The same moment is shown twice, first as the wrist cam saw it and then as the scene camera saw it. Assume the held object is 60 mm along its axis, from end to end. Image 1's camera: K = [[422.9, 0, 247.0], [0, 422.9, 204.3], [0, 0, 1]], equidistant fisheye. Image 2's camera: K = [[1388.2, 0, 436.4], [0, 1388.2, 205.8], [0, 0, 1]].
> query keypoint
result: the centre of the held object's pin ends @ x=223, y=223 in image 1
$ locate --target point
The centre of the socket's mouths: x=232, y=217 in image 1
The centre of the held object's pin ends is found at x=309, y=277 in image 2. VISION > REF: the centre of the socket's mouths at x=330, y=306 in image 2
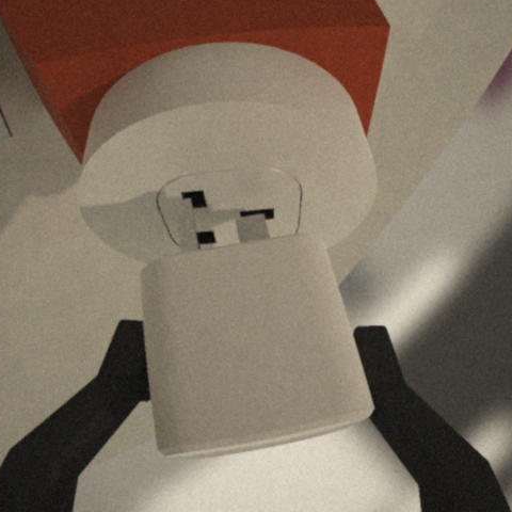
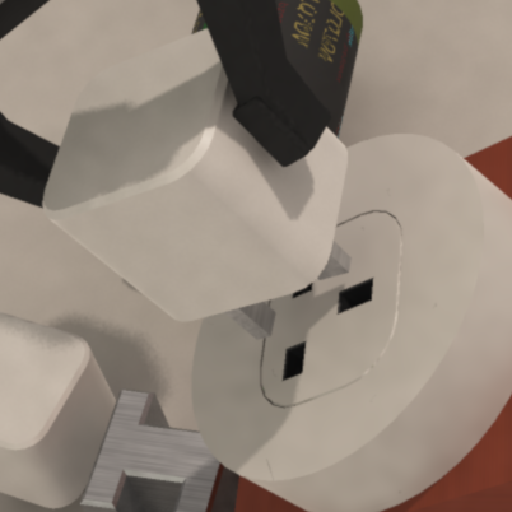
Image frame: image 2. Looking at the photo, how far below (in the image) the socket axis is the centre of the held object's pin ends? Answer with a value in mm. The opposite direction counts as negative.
-2.7

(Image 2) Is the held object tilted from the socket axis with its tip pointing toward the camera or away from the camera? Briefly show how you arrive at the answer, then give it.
Tip at x=309, y=277
50 mm back along its center line: x=168, y=147
If it were straight, that would be at x=145, y=164
The difference has a component of 6.9 px toward the camera
At about 2.3 px/mm, that's 6.9 / 2.3 = 3.0 mm
Its rear end leans asin(3.0 / 50) = 3° that way, so its tip points away from the camera
Answer: away

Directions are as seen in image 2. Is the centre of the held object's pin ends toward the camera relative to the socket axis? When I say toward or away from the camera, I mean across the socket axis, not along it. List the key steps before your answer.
Image 2: tip at x=309, y=277, socket at x=330, y=306
Image 1: tip at x=223, y=223, socket at x=232, y=217
Let g be the gap along the axis, d the offset away from image 2's camera, and s the offset downward in image 2
s ≈ -2.7 mm
In image 2 it looks 7.5 mm out along the axis: 0.8 g + 0.6 d = 7.5
In image 1 it looks 1.4 mm out along the axis: 0.85 g - 0.33 d + 0.4 s = 1.4
Solving: g = 5.1 mm, d = 5.7 mm
Answer: no

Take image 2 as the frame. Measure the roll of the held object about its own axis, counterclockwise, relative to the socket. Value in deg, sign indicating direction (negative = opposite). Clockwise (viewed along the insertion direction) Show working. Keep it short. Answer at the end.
Across its tip, its midline runs from x=269, y=288 to x=351, y=266
Matched to the socket, that would run from x=269, y=291 to x=351, y=264
So it's rolled about 3° clockwise
Answer: -3
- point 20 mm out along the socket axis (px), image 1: x=235, y=279
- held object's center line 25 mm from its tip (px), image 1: x=238, y=305
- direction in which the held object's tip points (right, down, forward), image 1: [-0.19, -0.80, 0.58]
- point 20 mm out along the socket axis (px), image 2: x=268, y=264
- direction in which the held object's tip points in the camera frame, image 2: [0.52, 0.56, 0.64]
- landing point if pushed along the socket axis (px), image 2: x=324, y=288
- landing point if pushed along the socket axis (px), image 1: x=222, y=207
